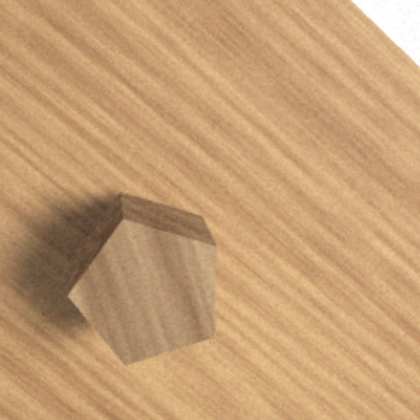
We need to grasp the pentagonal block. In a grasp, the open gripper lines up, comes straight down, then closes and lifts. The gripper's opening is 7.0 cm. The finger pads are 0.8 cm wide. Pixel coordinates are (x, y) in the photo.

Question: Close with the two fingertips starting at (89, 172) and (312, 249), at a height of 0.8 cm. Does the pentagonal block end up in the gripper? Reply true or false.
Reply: false
